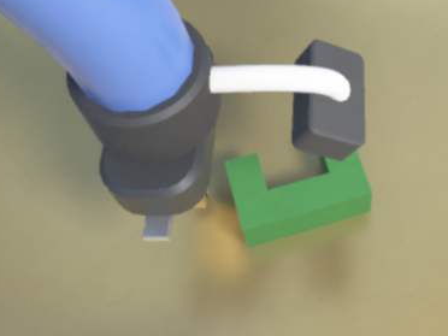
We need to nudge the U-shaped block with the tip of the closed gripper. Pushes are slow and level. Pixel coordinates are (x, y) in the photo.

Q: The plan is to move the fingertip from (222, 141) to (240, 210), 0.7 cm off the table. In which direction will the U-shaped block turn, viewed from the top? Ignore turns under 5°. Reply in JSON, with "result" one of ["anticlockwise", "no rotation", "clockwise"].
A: {"result": "anticlockwise"}
